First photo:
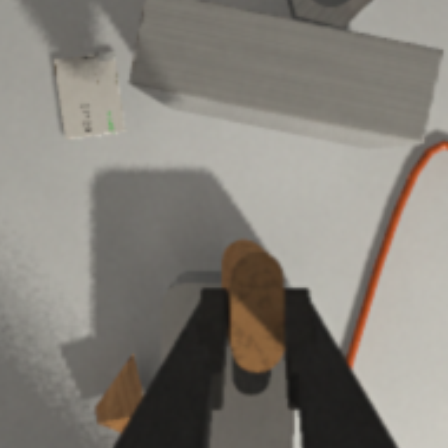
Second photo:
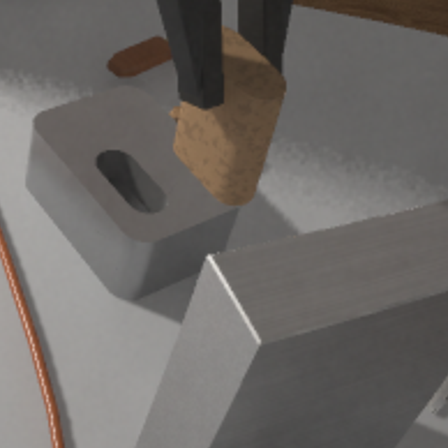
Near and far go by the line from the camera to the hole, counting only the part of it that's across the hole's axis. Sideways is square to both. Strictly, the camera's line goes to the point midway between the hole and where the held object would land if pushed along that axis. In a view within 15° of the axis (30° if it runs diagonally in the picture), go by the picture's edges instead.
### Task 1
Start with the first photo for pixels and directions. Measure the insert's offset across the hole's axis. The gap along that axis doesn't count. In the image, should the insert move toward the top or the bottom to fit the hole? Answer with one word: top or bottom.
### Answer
bottom
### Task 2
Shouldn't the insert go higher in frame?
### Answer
No
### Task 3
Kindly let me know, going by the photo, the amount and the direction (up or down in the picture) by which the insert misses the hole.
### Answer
Up, 30.0 mm
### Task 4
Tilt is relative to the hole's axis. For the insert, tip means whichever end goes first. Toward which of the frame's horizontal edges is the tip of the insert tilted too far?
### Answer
Toward the bottom edge
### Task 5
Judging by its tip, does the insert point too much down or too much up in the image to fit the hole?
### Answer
down
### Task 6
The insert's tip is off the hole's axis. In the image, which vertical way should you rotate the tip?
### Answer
Up
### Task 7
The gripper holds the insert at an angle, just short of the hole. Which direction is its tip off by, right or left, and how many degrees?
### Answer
Left, 6 degrees
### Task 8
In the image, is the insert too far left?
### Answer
Yes
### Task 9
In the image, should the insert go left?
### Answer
No
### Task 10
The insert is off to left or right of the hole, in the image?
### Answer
Left
